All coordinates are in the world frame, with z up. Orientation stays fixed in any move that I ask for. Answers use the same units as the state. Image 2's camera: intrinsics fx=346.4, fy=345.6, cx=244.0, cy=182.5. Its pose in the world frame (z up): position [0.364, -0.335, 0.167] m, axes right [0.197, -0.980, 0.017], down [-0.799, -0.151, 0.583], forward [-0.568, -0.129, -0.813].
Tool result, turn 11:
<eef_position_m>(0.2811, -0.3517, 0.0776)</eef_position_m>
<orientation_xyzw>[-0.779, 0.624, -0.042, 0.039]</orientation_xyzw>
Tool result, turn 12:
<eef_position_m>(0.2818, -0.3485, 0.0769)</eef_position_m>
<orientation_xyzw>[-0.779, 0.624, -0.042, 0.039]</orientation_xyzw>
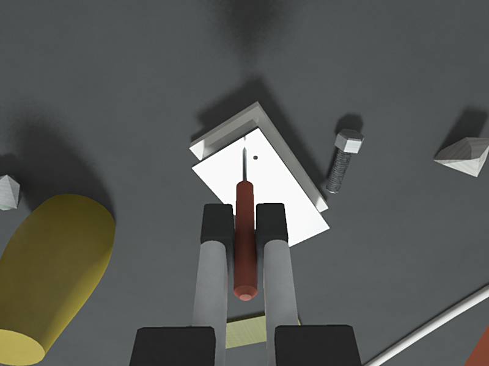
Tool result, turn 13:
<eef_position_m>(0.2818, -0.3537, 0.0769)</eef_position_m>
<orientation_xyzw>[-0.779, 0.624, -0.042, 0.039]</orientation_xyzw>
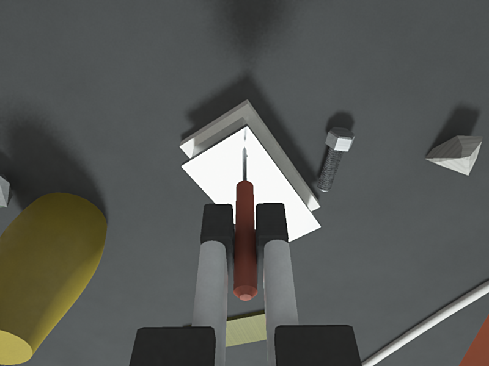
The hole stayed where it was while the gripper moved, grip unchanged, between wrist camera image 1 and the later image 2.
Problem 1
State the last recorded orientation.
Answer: [-0.779, 0.624, -0.042, 0.039]
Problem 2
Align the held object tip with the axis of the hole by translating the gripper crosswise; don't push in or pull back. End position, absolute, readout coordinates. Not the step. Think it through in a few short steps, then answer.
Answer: Now at (0.2818, -0.3537, 0.0769)
Move by (-0.0059, -0.0014, 0.0000)
x: 0.2818 - 0.0059 = 0.2759
y: -0.3537 - 0.0014 = -0.3551
z: 0.0769 + 0.0000 = 0.0769
Answer: (0.2759, -0.3551, 0.0769)
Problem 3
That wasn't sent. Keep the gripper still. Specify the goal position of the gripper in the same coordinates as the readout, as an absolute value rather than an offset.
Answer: (0.2818, -0.3537, 0.0769)
